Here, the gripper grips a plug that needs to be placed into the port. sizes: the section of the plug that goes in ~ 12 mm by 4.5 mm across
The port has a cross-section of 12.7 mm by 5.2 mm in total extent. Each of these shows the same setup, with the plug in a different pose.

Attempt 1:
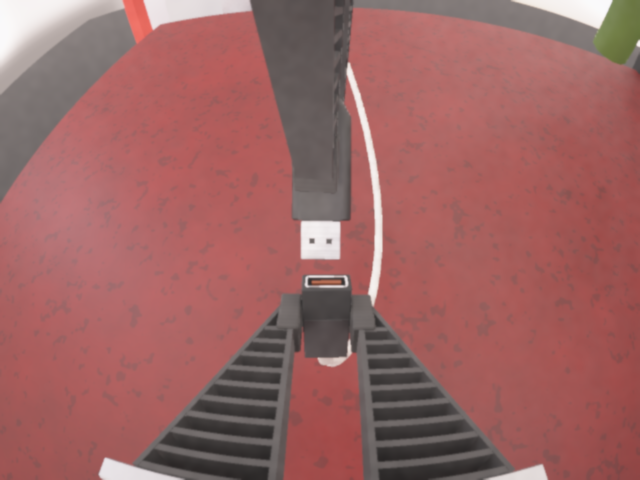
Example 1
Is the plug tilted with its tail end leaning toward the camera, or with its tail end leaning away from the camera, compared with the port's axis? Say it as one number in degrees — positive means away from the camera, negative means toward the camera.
24.6
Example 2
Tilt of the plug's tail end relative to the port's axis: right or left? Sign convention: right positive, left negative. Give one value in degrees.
0.4
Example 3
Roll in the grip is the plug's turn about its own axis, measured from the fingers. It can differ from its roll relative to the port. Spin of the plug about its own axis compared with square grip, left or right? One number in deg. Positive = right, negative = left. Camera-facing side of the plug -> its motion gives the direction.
5.5

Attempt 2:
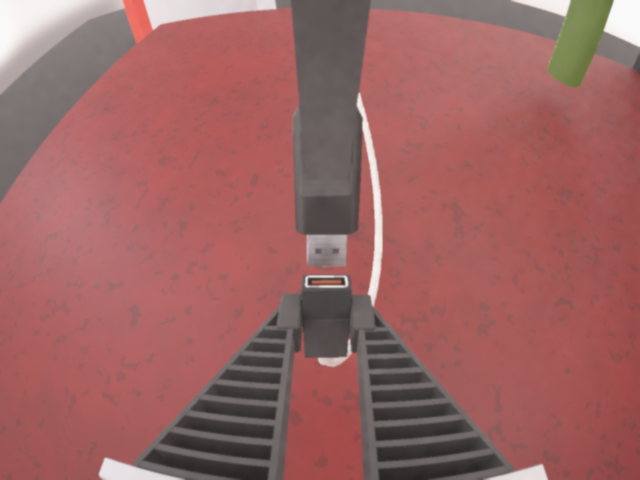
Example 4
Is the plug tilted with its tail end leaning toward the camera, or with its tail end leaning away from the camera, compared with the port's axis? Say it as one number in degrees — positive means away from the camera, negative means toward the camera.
0.0
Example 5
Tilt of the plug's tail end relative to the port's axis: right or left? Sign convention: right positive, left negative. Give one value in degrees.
0.0
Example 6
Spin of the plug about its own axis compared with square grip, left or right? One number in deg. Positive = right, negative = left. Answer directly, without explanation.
0.0

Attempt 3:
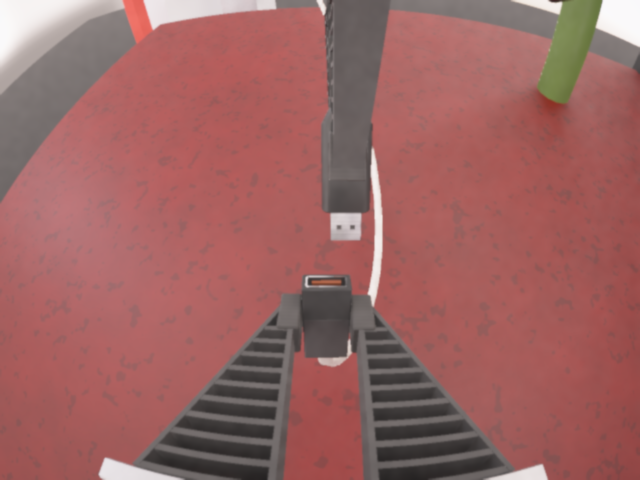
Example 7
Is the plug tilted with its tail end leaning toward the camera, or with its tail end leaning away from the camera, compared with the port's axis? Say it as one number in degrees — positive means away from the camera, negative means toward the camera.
3.7
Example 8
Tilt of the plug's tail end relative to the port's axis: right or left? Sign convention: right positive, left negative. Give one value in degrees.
-0.8
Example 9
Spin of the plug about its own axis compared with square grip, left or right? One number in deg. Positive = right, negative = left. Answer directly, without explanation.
-2.1

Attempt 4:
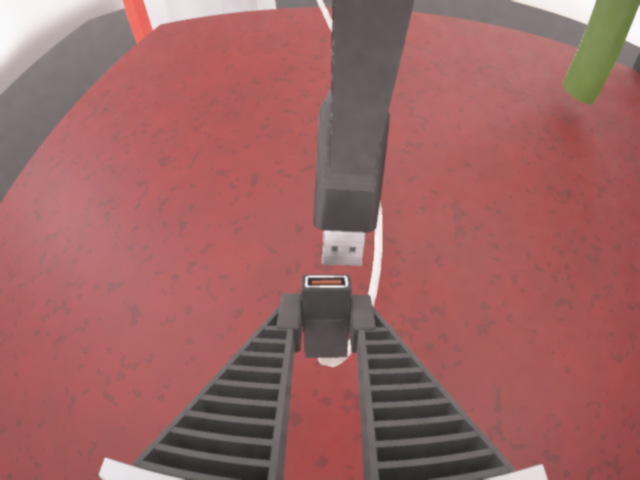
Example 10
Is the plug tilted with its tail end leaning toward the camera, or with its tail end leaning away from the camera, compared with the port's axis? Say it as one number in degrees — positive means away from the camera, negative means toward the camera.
2.1
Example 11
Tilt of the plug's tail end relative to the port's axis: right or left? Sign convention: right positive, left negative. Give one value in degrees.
3.1
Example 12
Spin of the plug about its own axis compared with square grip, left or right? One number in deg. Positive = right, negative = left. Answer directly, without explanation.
1.7

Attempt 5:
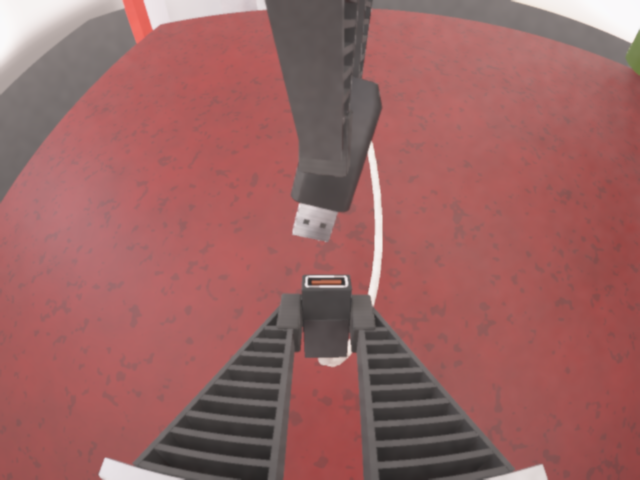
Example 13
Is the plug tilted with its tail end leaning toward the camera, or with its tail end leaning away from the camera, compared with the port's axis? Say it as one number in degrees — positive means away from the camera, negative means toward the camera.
-2.6
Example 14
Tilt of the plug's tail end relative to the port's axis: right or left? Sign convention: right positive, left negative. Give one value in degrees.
14.5
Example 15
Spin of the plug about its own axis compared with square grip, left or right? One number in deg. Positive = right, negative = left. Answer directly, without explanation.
10.2

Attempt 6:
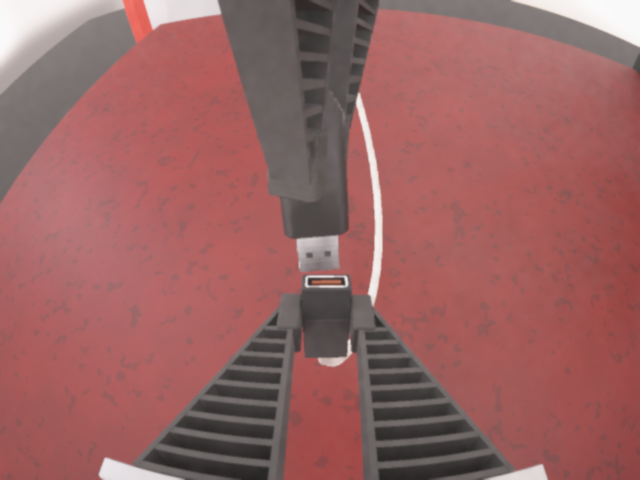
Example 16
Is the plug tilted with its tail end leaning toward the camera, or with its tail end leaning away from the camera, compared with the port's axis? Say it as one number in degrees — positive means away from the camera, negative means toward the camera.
1.9
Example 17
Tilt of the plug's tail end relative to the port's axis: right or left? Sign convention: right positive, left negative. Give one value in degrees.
-3.9
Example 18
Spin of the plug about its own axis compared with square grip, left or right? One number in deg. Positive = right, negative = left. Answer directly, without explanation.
23.1

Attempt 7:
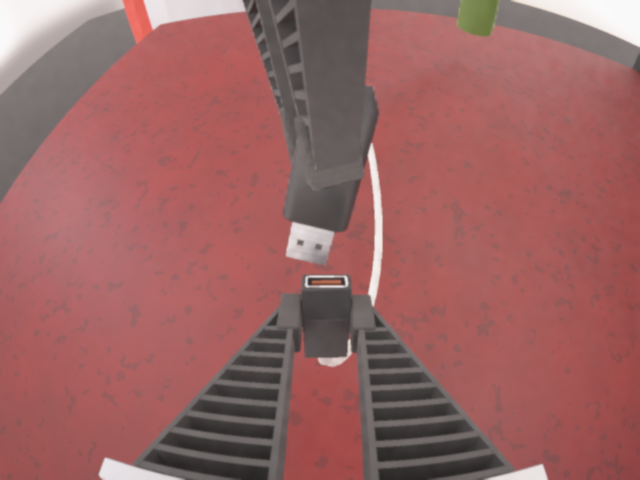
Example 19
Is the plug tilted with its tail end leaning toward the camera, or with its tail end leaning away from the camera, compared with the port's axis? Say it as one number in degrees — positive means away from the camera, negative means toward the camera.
0.5
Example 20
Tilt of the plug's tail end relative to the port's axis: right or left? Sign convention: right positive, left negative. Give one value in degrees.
12.4
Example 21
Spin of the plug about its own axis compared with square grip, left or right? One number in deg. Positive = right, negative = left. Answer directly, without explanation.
-21.1

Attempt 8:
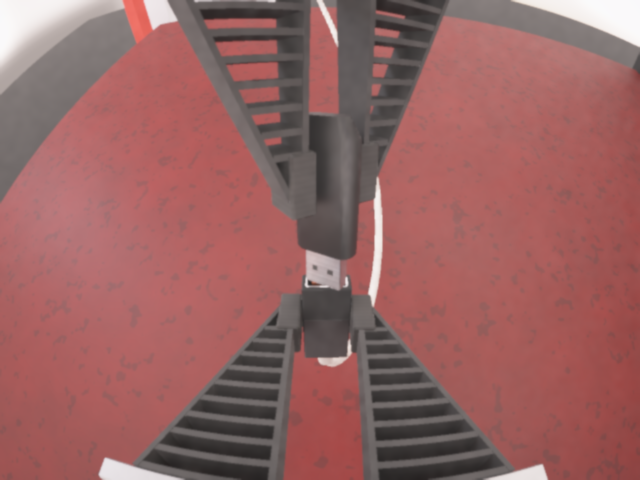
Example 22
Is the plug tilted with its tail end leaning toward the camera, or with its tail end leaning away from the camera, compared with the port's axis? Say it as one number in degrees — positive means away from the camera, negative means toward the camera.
0.0
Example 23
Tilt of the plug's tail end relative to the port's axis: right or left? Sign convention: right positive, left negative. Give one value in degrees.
0.0
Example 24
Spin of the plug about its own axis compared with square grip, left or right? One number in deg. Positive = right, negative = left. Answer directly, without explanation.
26.6
